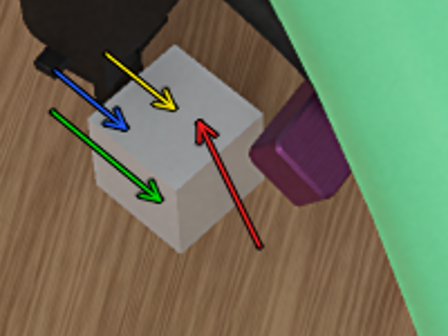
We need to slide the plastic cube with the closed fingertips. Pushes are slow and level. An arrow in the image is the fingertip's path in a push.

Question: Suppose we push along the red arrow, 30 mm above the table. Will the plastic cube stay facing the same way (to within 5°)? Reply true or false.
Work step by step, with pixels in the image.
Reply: The push goes from (259, 246) to (199, 122).
In the image, it goes mostly up.
The center of mass is at (177, 149). Projected to the push's height, it's at (177, 143).
The push's line passes right of the center of mass.
Pushing up, right of the center of mass, turns it counterclockwise.
Answer: false
